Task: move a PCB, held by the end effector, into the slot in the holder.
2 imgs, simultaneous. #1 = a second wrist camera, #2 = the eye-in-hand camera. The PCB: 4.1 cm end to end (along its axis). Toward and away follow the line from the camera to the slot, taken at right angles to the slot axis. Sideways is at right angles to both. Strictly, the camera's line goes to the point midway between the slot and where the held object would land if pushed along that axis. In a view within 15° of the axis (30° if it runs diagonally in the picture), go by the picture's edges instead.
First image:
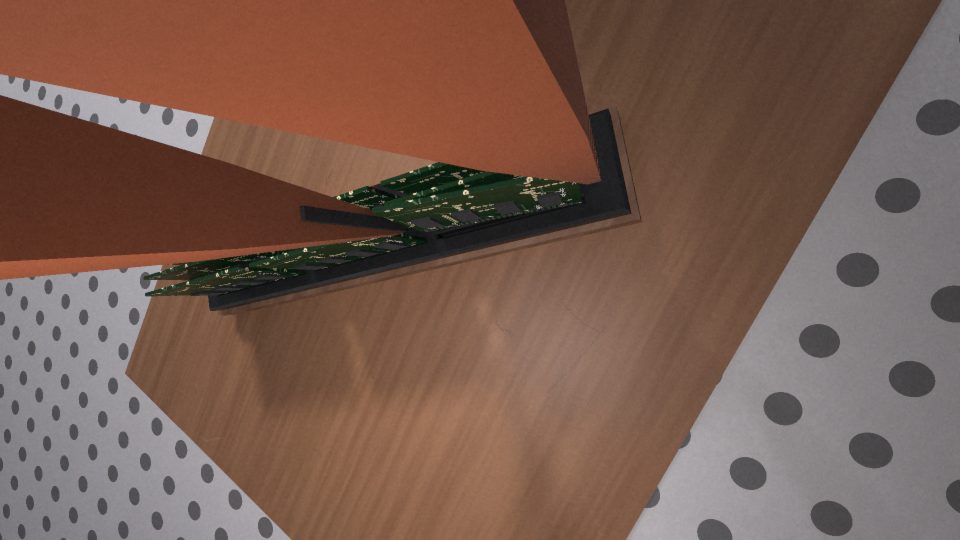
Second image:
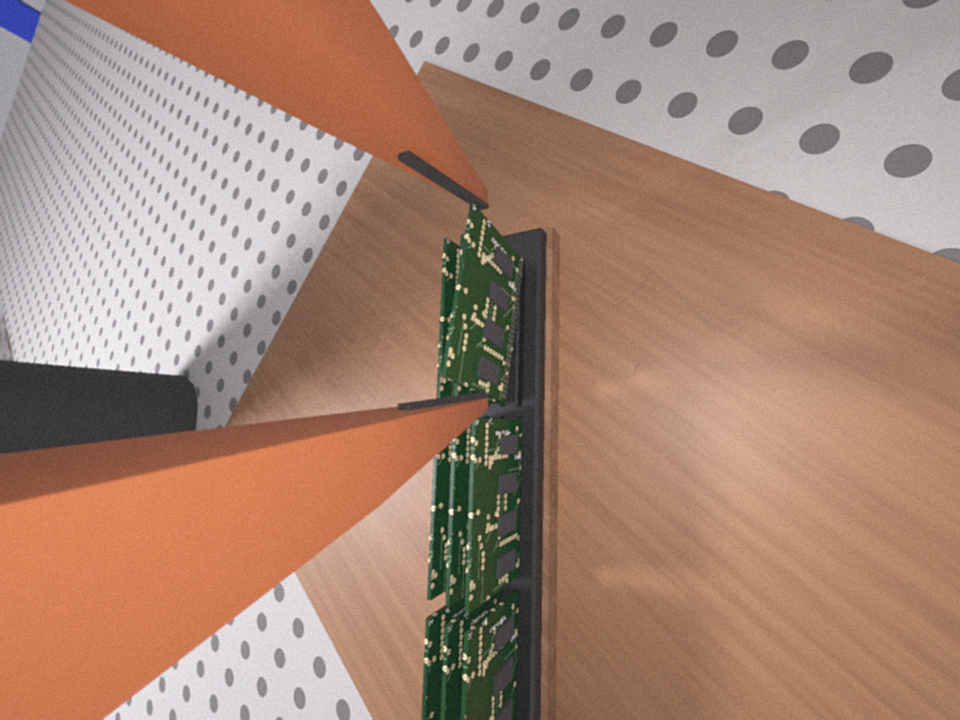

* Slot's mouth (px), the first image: (505, 218)
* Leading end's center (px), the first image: (499, 216)
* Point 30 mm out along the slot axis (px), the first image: (472, 206)
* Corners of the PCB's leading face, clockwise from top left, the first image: (425, 228), (578, 199), (579, 203), (426, 232)
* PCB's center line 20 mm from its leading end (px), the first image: (485, 205)
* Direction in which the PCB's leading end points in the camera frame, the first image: [0.25, 0.06, 0.97]
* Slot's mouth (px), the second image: (520, 331)
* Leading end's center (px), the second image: (513, 328)
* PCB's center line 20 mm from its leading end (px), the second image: (489, 309)
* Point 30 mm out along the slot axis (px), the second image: (483, 315)
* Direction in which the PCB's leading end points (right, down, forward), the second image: [0.50, 0.28, 0.82]
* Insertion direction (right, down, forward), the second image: [0.51, 0.13, 0.85]
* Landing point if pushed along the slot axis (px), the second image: (520, 331)
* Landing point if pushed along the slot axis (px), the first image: (505, 218)
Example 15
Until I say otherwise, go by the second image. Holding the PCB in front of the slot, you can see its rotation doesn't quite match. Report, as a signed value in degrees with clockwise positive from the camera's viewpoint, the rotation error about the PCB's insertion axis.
+2 degrees
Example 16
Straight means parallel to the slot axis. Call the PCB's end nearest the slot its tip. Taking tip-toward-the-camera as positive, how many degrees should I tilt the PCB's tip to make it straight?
-4 degrees
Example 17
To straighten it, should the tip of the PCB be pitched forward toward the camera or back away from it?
The tip should be pitched back away from the camera.
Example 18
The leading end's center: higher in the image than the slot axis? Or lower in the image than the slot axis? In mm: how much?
0.1 mm higher
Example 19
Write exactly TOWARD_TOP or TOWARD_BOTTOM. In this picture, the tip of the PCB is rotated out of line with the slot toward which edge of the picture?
TOWARD_BOTTOM
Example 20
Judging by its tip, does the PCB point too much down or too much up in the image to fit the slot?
down
